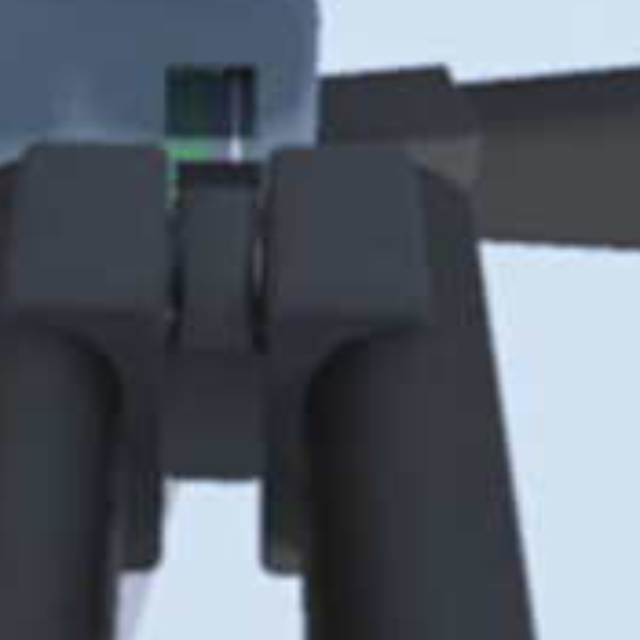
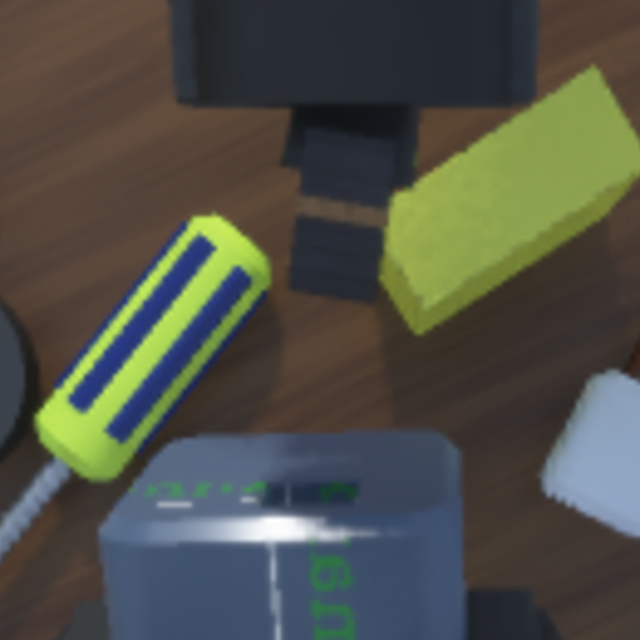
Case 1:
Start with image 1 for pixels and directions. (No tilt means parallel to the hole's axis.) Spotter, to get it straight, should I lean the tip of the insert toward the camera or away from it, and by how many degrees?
Toward the camera, 11.1°

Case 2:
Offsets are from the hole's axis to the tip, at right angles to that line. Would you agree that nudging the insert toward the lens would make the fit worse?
Yes

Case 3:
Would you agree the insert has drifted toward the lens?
Yes

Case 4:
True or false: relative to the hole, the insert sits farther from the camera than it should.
False
